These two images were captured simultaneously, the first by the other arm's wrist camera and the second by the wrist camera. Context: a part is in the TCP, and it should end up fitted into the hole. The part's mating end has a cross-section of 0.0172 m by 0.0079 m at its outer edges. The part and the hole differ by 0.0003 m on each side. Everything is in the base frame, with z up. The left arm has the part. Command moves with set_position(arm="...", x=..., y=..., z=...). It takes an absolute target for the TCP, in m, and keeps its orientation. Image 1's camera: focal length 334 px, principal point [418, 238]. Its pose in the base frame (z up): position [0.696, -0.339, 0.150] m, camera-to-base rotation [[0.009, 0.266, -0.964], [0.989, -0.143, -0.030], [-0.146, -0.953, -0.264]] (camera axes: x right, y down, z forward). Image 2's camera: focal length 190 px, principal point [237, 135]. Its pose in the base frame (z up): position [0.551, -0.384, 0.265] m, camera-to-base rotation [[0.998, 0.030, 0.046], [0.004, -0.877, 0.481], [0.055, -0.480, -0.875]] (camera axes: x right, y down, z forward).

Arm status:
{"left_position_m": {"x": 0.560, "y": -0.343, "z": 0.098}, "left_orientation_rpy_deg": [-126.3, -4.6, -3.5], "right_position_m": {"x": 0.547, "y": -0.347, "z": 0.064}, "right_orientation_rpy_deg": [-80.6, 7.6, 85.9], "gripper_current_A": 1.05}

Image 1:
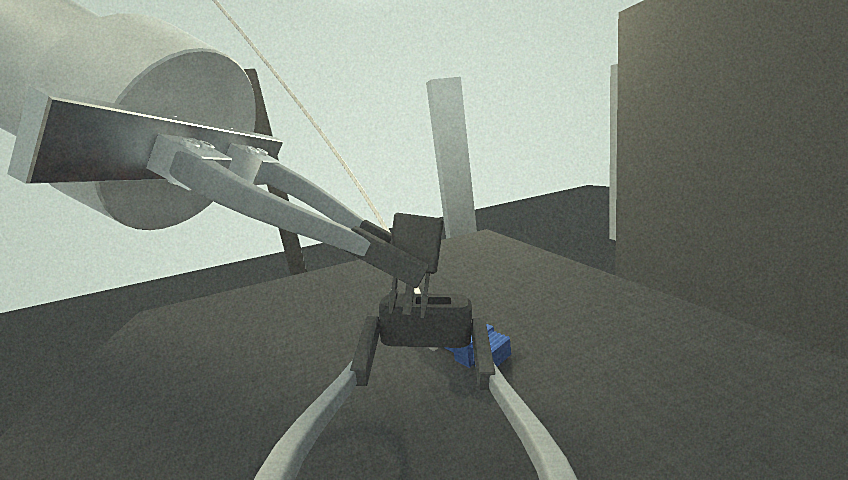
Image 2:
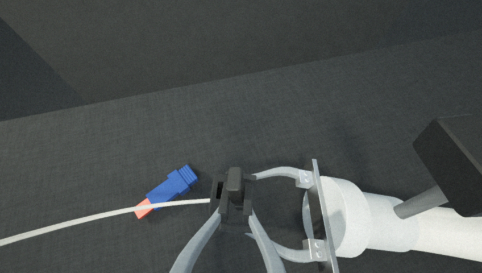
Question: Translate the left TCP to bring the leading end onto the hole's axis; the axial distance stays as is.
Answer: set_position(arm="left", x=0.541, y=-0.331, z=0.096)
